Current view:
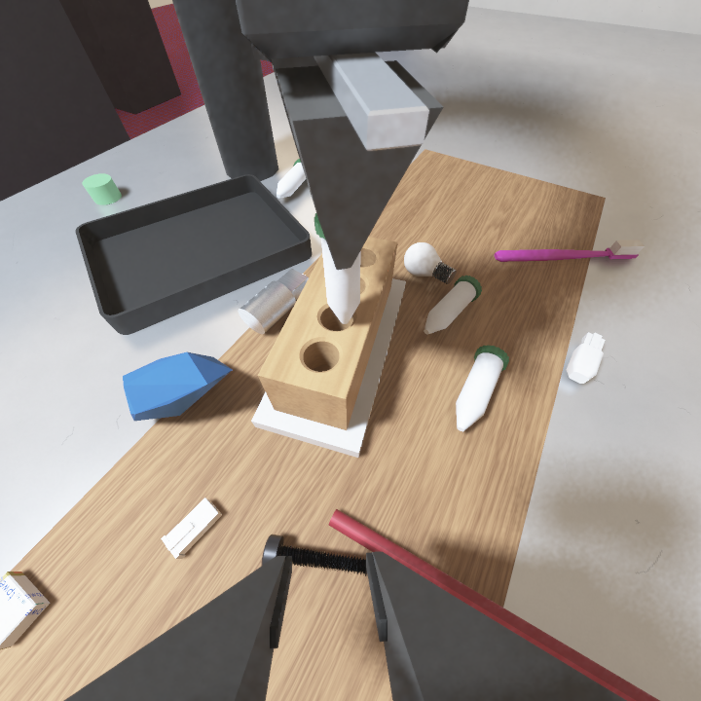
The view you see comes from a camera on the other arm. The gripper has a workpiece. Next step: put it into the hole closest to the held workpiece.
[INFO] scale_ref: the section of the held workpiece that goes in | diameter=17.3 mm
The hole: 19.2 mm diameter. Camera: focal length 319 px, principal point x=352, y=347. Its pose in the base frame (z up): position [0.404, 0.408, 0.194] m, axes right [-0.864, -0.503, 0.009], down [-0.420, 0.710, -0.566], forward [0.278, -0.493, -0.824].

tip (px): x=344, y=321
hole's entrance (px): x=336, y=315
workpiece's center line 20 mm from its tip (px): x=343, y=293
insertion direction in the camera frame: [-0.01, 0.57, 0.82]
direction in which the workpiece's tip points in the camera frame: [0.02, 0.66, 0.75]
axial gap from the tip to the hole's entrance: 1.1 mm
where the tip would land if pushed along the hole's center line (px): x=344, y=322
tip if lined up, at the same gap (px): x=336, y=314
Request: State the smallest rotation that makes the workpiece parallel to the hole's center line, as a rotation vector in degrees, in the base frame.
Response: [-5, -5, 0]
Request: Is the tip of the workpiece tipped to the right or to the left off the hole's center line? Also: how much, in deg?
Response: right, 1°
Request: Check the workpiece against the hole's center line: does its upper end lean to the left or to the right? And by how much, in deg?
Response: left, 1°
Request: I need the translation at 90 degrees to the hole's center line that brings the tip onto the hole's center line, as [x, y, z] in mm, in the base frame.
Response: [6.4, -2.0, 0.0]
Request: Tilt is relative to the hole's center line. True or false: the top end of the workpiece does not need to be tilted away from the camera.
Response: True
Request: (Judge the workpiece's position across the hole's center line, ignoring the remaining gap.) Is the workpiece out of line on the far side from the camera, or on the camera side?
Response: On the camera side, 5.2 mm.
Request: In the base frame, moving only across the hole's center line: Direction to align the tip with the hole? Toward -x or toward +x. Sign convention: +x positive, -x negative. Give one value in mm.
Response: 6.4
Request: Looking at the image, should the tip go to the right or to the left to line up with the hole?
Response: left
